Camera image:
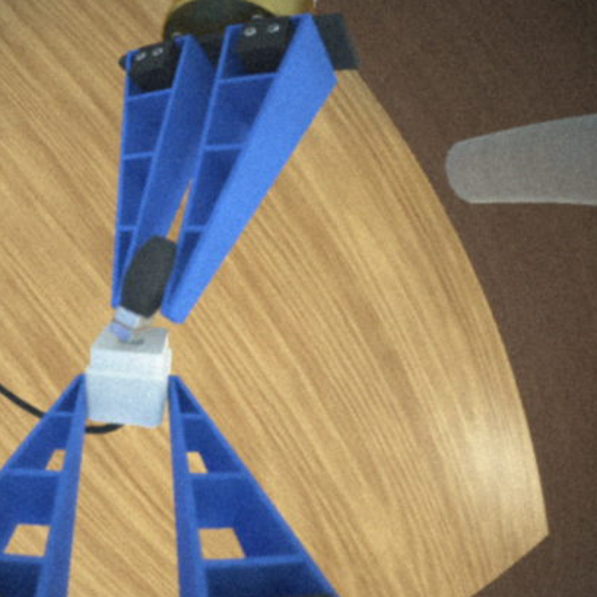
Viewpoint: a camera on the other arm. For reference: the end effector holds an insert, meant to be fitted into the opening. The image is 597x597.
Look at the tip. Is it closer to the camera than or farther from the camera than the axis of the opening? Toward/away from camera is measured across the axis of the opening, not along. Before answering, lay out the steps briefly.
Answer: Tip at (128, 333), opening at (132, 337)
Gap along the axis ≈ 3.8 mm
Pushed straight in, it lands at (127, 345)
Its miss has a component of 8.3 px closer to the camera
Scale that way ≈ 1.1 px/mm
Offset = 8.3 / 1.1 = 7.5 mm
Final answer: Closer
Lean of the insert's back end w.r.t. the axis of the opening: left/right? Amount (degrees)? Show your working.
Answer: Tip at (128, 333)
30 mm back along its center line: (164, 240)
If it were straight, that would be at (132, 233)
The difference has a component of 32.6 px right
At about 3.55 px/mm, that's 32.6 / 3.55 = 9.2 mm
Its back end leans asin(9.2 / 30) = 18° that way, so its tip points left
Final answer: Right, 18 degrees
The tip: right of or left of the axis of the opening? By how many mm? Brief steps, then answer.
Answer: Tip at (128, 333), opening at (132, 337)
Gap along the axis ≈ 3.8 mm
Pushed straight in, it lands at (127, 345)
Its miss has a component of 4.0 px left
Scale that way ≈ 3.22 px/mm
Offset = 4.0 / 3.22 = 1.2 mm
Final answer: Left, 1.2 mm
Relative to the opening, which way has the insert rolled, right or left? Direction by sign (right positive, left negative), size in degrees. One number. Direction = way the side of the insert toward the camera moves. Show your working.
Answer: Across its tip, its midline runs from (118, 328) to (138, 339)
Matched to the opening, that would run from (116, 329) to (140, 338)
So it's rolled about 23° left
Final answer: -23
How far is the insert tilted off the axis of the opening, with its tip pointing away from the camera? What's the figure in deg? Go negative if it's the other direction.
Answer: 1
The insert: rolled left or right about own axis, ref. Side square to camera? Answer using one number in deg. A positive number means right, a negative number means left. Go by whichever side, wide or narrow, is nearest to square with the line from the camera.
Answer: -25
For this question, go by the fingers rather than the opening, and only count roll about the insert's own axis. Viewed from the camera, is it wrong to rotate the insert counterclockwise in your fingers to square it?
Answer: Yes
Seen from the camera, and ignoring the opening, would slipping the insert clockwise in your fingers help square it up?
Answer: Yes
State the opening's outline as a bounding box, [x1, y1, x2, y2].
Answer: [115, 330, 147, 345]
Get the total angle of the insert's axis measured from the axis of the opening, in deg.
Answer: 18 degrees
